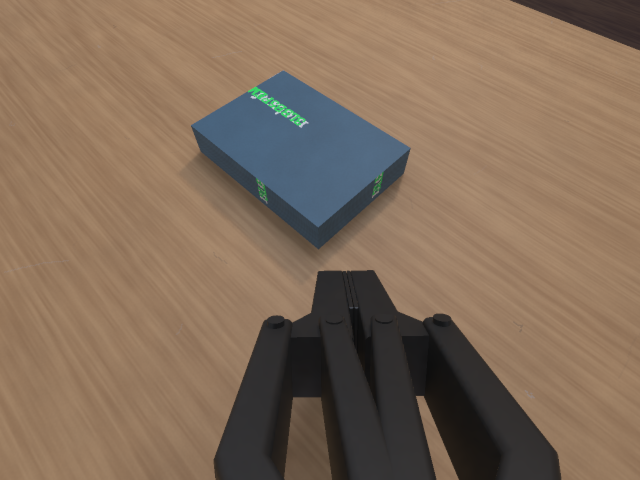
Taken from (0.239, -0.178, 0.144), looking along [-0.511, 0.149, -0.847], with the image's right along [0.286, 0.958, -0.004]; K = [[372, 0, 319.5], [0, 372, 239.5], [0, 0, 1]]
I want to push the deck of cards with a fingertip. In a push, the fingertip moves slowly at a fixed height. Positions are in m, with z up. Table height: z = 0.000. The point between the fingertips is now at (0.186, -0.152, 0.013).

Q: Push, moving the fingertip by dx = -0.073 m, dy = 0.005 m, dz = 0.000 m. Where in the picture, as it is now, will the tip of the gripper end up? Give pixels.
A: (308, 156)

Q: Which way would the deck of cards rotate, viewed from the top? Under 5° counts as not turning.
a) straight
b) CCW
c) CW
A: a

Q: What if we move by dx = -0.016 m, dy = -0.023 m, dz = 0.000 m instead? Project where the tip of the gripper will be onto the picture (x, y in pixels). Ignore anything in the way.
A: (277, 271)

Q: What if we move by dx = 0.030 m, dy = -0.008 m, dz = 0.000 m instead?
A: (352, 377)

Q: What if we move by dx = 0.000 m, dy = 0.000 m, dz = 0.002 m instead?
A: (346, 290)
